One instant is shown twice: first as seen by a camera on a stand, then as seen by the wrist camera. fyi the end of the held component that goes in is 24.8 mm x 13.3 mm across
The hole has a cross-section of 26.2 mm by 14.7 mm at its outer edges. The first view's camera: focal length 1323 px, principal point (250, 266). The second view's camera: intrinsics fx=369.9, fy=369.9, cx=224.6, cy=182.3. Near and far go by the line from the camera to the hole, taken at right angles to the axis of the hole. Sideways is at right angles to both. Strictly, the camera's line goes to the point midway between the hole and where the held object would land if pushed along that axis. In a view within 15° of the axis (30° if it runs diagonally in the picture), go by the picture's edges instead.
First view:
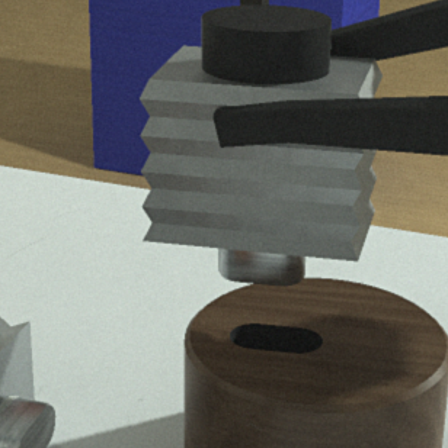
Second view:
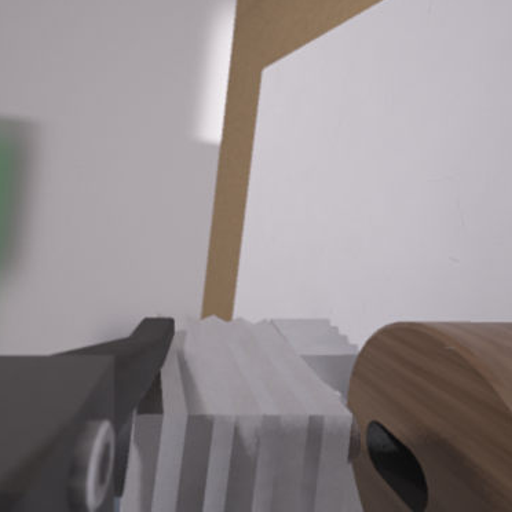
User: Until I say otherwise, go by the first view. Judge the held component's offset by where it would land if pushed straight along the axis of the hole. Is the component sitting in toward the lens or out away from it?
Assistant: out

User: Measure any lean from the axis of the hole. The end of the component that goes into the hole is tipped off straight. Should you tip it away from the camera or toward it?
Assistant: away

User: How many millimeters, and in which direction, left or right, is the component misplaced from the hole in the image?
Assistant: 5 mm, left

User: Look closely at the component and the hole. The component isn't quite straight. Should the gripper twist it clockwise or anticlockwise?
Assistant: anticlockwise
